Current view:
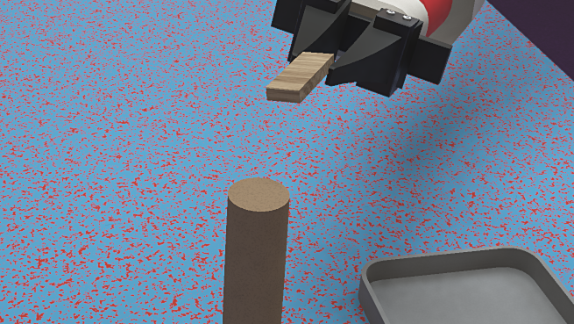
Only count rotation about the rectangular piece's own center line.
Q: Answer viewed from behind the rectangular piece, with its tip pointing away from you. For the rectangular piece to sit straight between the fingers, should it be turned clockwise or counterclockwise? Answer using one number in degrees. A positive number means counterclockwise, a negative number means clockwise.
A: +15
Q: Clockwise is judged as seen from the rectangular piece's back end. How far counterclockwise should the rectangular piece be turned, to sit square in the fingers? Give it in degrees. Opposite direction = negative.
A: +15
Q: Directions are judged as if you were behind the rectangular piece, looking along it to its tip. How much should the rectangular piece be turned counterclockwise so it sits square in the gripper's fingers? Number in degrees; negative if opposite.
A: +15
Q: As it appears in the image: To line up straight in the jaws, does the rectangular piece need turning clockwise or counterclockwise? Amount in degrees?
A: 15° clockwise
